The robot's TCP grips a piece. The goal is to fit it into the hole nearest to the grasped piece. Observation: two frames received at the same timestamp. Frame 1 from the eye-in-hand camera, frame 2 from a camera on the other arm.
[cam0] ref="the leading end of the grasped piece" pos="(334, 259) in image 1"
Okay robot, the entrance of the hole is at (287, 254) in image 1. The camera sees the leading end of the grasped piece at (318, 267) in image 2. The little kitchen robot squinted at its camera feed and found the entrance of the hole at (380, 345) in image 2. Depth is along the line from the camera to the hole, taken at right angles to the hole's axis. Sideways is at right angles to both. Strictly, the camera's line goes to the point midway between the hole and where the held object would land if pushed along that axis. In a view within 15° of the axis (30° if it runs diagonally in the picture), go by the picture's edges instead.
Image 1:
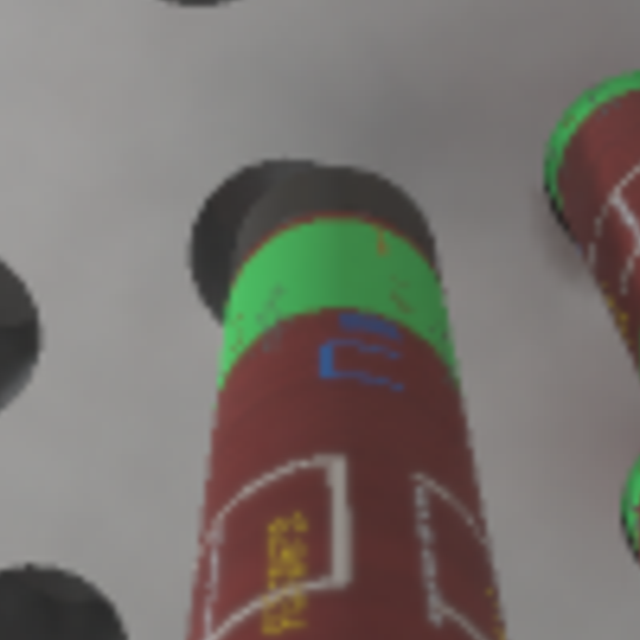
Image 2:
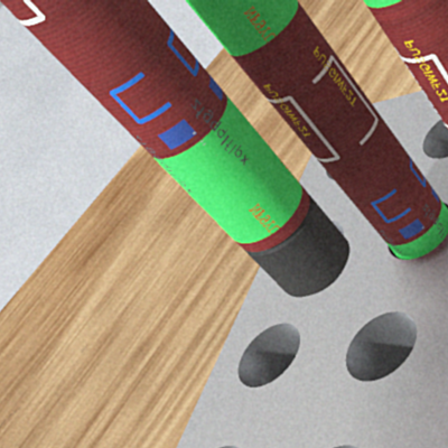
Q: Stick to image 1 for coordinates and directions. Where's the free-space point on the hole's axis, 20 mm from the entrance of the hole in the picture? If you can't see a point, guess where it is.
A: (283, 319)

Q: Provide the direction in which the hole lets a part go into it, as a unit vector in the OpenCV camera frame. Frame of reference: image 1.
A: [0.13, -0.24, 0.96]

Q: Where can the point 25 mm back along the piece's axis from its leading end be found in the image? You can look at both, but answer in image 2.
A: (230, 170)

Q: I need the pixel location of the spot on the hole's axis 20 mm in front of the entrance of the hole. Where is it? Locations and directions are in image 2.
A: (319, 281)

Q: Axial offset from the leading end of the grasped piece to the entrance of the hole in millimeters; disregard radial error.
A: 18.7 mm

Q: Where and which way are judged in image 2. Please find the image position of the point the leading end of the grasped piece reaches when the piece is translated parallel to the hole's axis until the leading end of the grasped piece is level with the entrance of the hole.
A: (374, 327)

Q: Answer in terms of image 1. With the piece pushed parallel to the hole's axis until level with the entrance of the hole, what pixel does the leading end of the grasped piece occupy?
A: (332, 205)

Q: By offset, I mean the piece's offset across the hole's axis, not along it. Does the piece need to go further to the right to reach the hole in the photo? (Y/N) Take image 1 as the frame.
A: N

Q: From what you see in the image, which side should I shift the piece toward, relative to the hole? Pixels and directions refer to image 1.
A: The left

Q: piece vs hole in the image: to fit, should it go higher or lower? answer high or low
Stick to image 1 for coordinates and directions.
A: low

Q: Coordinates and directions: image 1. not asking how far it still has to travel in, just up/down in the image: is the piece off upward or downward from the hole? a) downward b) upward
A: b
